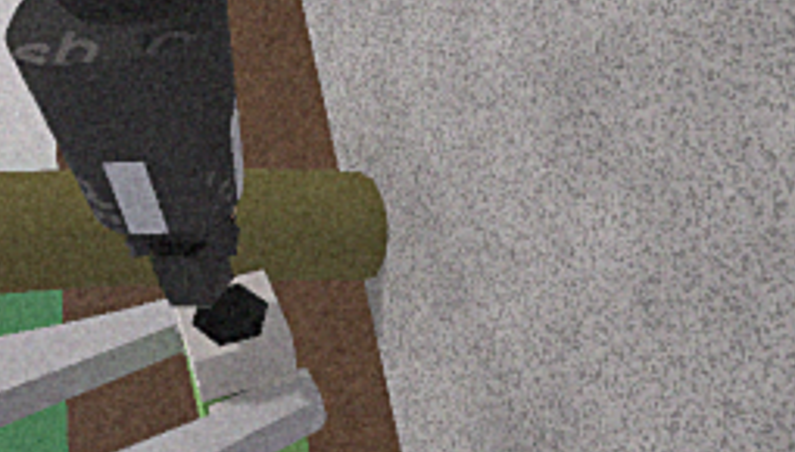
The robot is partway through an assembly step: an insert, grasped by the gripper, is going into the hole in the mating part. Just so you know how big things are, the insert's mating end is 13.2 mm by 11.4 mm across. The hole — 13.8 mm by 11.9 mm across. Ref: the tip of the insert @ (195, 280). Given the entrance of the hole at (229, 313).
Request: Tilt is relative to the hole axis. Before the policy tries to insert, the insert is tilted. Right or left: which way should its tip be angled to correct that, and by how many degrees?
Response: Left, 4 degrees
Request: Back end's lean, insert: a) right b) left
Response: b
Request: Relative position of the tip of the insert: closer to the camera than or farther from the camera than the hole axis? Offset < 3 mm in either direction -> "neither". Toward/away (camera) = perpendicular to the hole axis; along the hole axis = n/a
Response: neither
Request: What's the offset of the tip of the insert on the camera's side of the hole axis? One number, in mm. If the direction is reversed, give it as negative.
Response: 0.9
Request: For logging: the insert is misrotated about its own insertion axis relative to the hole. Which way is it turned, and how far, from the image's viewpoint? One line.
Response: clockwise 22 degrees
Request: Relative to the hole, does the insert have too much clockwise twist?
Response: Yes.
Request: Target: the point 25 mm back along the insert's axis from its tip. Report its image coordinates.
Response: (161, 165)
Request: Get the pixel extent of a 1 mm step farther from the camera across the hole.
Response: 4.8
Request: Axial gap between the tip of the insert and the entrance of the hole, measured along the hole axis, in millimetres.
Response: 9.7 mm
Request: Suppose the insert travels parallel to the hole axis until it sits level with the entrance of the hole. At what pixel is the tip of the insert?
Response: (203, 322)
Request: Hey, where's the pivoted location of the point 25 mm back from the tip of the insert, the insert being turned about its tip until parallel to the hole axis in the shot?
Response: (171, 162)
